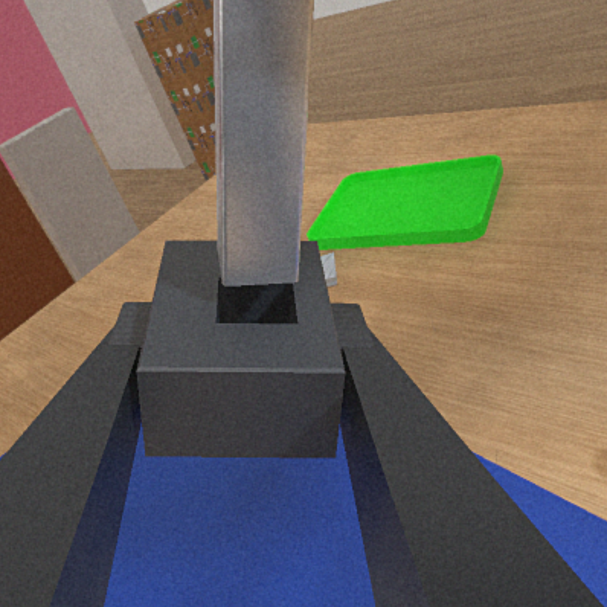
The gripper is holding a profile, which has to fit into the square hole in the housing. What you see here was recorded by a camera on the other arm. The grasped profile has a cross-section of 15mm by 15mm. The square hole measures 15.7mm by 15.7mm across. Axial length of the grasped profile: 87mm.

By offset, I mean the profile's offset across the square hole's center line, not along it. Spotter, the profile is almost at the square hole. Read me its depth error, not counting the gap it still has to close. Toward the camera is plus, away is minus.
-4.7 mm
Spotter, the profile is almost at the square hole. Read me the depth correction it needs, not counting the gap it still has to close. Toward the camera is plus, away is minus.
+4.7 mm
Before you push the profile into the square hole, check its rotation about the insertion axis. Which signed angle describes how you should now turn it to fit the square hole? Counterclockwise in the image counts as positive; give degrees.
-6°
